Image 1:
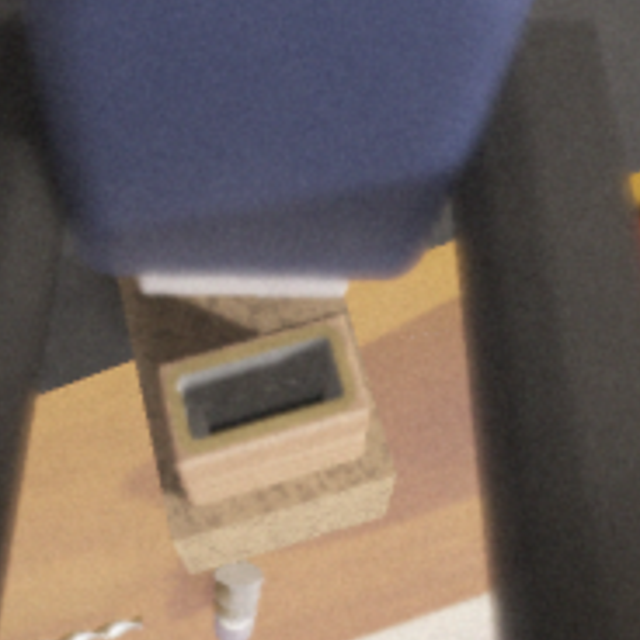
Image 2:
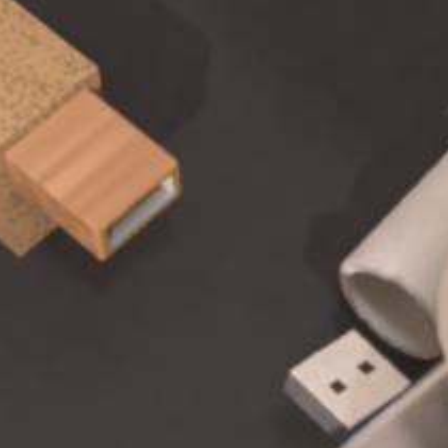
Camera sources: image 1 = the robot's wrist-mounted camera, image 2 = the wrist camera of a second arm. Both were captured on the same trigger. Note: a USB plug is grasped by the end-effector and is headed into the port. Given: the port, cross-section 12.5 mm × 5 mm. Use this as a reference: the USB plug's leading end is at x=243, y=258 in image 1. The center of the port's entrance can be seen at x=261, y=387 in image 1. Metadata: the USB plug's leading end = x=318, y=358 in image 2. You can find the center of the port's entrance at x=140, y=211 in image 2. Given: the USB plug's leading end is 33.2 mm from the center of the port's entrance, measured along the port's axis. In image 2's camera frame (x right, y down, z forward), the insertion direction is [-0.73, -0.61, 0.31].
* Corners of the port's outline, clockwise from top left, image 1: x=177, y=377, x=328, y=334, x=346, y=397, x=191, y=442
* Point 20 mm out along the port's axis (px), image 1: x=253, y=319
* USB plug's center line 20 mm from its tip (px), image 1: x=257, y=125
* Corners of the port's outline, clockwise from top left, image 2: x=105, y=230, x=171, y=174, x=174, y=194, x=109, y=249
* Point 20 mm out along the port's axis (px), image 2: x=245, y=298
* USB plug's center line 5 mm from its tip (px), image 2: x=344, y=383
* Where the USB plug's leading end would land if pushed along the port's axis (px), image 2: x=141, y=212
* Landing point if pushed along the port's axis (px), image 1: x=259, y=385
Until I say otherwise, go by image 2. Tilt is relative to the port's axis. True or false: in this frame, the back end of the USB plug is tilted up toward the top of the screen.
False
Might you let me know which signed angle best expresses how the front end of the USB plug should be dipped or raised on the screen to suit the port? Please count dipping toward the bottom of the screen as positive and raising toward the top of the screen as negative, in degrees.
+4°
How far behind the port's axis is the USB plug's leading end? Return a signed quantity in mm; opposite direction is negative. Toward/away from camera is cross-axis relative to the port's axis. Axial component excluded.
0.2
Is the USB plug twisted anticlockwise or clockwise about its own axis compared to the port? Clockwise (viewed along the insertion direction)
Clockwise
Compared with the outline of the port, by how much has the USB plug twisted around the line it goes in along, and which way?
Clockwise, 16°.
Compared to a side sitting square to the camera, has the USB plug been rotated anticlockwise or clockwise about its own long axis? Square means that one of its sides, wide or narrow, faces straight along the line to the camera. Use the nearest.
Clockwise
